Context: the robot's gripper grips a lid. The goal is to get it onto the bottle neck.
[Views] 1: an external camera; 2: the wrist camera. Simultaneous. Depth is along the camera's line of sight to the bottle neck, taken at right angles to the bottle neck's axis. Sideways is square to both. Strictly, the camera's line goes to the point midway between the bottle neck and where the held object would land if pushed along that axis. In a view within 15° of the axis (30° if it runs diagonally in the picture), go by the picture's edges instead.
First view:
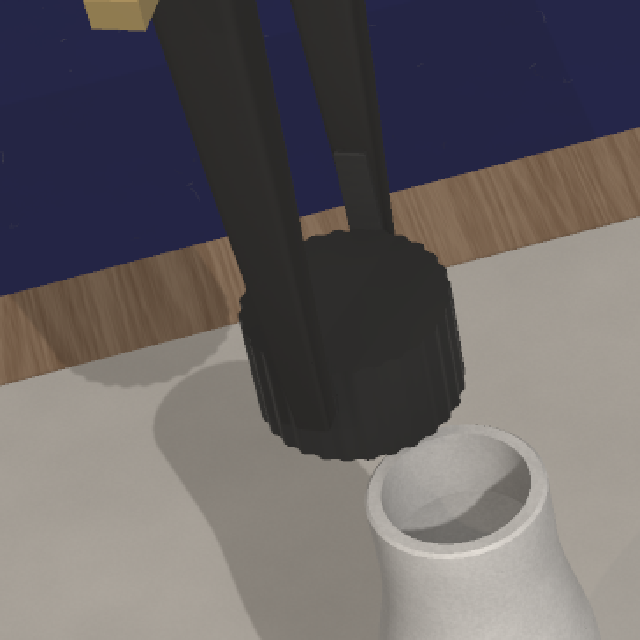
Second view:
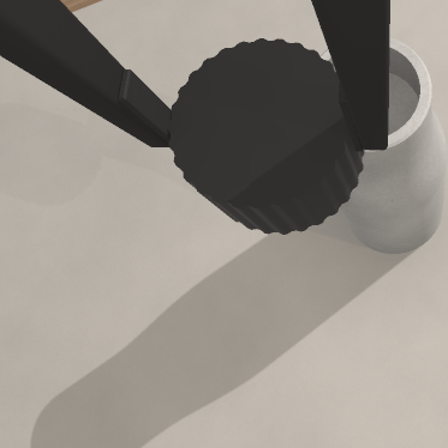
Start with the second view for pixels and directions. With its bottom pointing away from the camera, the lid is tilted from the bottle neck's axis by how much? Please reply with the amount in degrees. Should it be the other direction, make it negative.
-1

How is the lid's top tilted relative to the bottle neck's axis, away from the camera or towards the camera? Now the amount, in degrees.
1 degree away

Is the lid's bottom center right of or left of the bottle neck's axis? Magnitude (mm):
26 mm left

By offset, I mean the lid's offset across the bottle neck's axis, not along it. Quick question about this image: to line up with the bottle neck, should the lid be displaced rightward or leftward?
It should be displaced rightward.

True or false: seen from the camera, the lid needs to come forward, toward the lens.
False

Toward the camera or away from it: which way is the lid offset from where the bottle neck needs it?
Toward
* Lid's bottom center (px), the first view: (362,387)
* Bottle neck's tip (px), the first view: (455,488)
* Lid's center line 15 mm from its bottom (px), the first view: (350,329)
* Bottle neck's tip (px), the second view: (367,90)
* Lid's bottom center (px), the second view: (285,157)
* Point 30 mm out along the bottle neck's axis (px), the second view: (352,29)
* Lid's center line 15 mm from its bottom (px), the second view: (268,133)
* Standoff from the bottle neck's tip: 6 mm
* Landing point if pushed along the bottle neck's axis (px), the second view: (290,165)
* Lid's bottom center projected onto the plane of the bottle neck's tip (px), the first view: (367,410)
